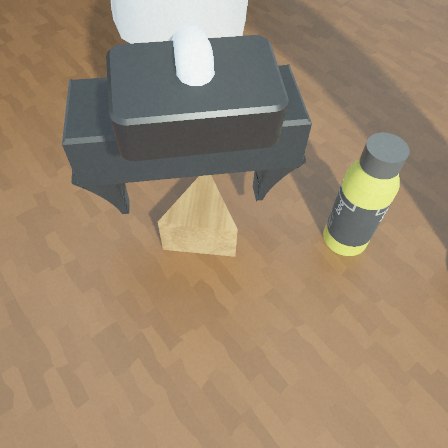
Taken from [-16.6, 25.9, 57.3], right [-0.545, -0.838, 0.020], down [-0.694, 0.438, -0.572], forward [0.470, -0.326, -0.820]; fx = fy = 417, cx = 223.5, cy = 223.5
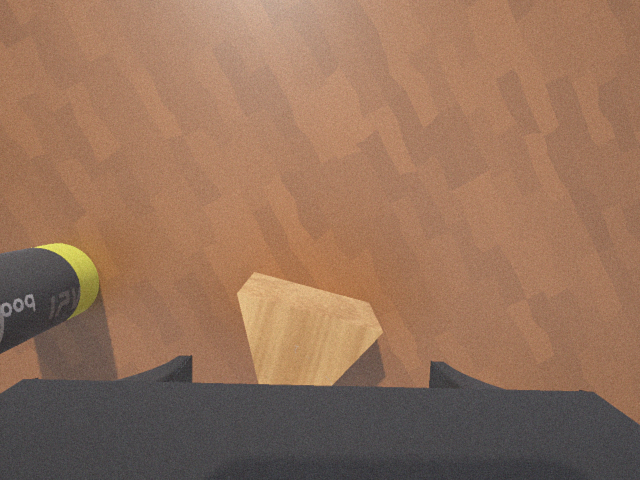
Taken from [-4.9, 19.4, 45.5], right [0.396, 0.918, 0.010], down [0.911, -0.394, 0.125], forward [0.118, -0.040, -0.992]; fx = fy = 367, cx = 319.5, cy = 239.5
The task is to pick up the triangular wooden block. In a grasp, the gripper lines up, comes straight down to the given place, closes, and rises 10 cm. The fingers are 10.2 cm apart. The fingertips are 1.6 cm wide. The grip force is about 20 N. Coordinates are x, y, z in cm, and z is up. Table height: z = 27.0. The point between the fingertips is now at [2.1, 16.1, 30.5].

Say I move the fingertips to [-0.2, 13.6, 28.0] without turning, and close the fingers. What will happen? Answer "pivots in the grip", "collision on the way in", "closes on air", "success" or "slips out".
collision on the way in

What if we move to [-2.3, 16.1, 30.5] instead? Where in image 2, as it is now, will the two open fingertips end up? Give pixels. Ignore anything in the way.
[146, 281] and [391, 287]

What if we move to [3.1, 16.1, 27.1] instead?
[222, 356] and [416, 361]
